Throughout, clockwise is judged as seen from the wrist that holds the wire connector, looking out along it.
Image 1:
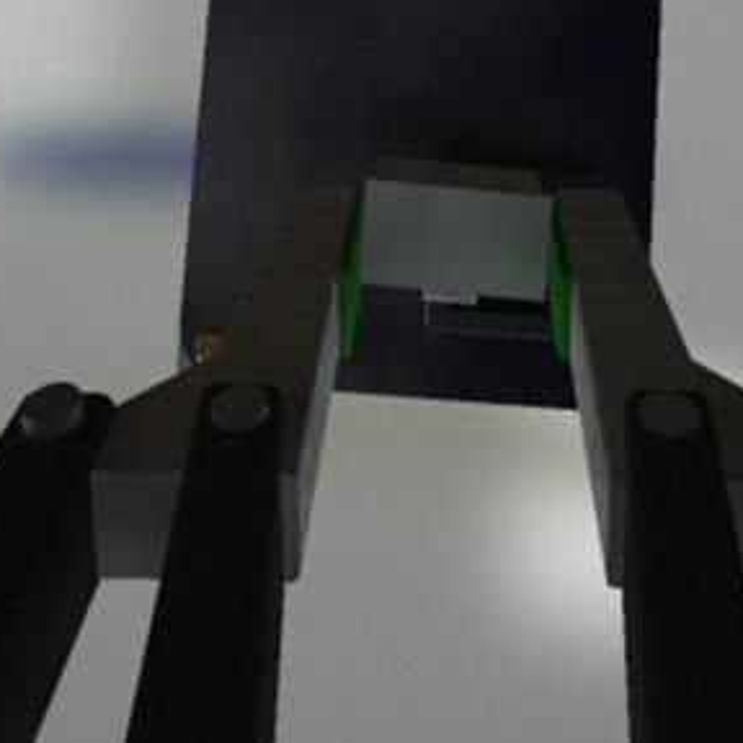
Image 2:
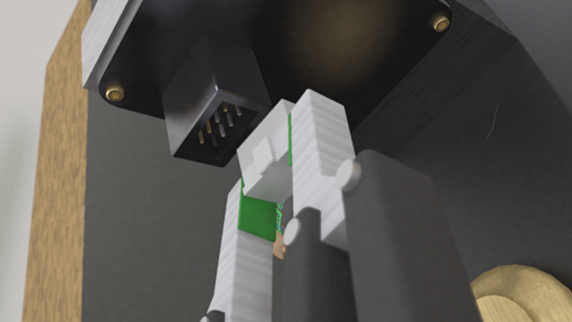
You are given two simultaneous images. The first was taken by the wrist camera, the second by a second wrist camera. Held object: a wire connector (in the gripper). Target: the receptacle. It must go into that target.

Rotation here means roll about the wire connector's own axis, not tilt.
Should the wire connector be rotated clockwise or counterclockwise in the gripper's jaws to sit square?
counterclockwise

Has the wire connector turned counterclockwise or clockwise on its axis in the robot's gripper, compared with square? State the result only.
clockwise
